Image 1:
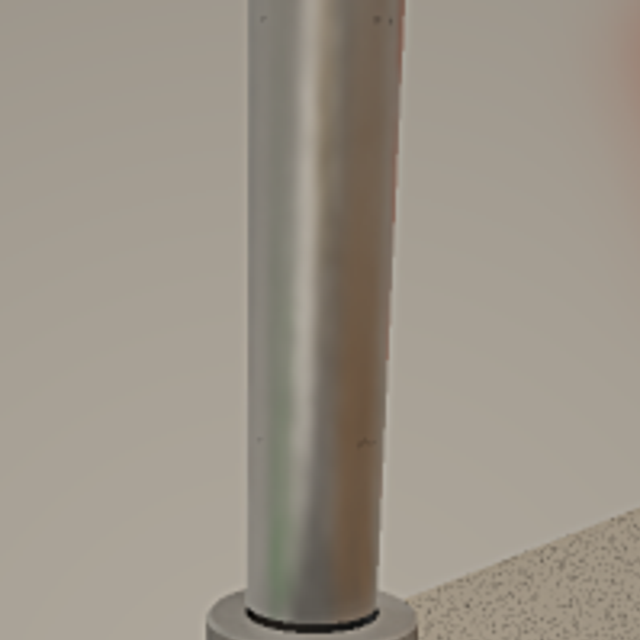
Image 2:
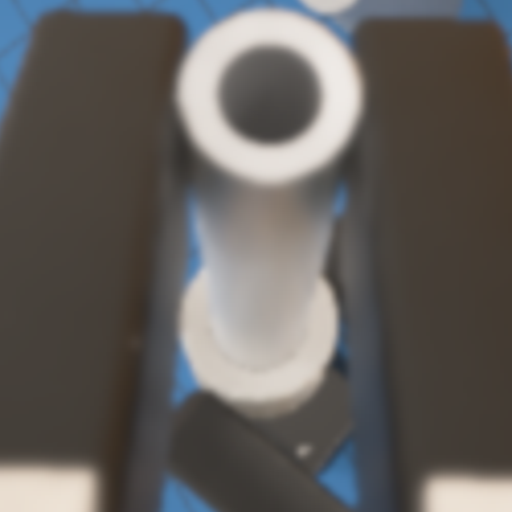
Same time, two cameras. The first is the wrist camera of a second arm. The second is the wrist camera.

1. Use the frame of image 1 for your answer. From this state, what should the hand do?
It's lined up and straight, so guide it straight in.
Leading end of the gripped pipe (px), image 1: [311, 603]
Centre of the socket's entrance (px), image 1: [312, 611]
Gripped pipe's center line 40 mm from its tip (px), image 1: [325, 51]
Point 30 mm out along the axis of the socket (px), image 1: [317, 219]
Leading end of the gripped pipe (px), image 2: [259, 321]
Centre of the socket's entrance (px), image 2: [258, 321]
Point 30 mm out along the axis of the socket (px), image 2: [258, 278]
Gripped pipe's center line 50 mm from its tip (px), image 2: [263, 235]
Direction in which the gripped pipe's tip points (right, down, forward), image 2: [0.00, 0.28, 0.96]
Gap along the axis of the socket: 0.8 mm
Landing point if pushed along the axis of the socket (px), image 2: [259, 322]
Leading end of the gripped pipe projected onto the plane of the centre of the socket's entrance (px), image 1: [311, 612]
